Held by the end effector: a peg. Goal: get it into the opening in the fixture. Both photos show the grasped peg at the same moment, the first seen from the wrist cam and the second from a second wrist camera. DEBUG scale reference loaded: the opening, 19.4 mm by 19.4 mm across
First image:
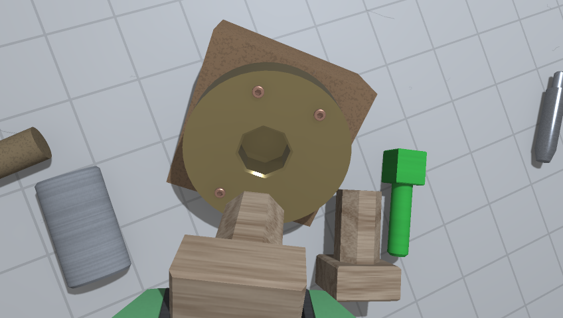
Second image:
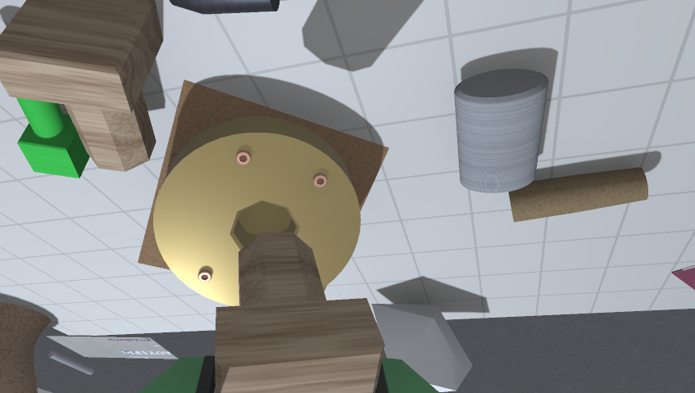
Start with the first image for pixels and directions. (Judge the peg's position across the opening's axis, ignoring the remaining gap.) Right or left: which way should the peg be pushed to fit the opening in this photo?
It should be pushed to the right.

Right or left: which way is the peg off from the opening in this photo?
It's off to the left.

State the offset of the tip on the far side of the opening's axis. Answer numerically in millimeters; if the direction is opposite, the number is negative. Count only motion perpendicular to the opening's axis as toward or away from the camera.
9

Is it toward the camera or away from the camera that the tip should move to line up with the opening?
Toward

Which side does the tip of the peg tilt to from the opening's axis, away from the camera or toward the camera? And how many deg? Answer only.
Away, 1 degree

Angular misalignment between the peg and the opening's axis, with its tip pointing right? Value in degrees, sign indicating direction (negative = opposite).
4

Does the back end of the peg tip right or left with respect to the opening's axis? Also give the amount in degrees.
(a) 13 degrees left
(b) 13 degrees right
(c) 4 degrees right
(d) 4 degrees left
d
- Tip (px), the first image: [254, 217]
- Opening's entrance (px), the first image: [264, 152]
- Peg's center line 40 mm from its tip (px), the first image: [237, 308]
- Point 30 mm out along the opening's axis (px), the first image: [264, 190]
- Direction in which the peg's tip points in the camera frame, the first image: [0.03, -0.40, 0.91]
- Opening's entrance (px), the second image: [265, 230]
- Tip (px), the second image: [275, 262]
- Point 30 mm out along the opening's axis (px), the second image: [264, 287]
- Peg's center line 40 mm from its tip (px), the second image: [294, 384]
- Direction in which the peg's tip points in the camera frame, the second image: [-0.22, -0.47, 0.85]
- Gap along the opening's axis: 32 mm
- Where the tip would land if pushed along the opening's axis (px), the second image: [273, 205]
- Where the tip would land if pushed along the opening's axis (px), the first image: [256, 173]

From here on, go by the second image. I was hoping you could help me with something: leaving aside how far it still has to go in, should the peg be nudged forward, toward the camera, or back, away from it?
back
